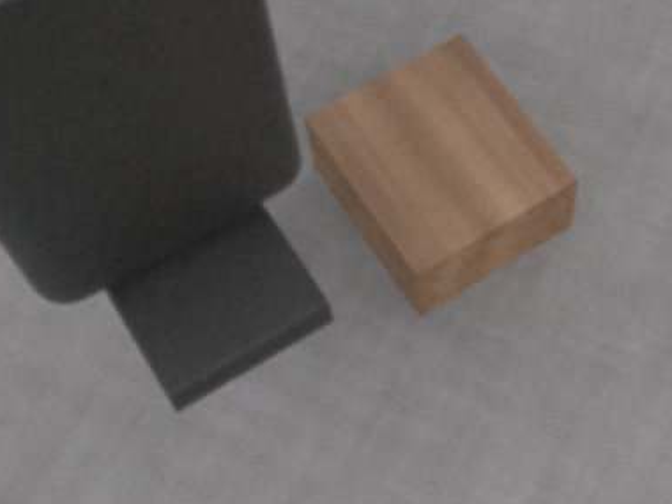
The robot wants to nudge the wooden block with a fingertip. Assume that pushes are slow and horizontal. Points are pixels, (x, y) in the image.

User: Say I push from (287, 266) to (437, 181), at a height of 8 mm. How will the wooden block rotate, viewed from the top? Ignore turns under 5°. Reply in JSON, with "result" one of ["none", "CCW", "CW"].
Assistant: {"result": "none"}
